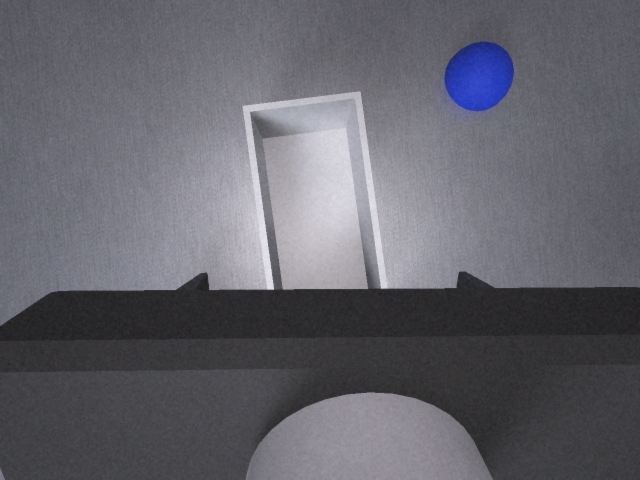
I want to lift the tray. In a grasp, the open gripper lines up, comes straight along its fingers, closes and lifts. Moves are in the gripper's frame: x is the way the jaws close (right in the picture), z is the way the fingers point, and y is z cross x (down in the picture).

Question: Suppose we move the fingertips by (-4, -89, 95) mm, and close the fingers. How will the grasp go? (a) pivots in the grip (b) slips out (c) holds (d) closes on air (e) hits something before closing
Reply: d

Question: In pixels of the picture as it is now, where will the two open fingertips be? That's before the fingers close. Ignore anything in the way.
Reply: (230, 74) and (409, 76)

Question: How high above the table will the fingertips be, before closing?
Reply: 64 mm

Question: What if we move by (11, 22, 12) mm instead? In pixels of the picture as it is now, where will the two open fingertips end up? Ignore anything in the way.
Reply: (243, 311) and (464, 309)

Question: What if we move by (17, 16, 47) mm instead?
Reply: (263, 269) and (450, 268)
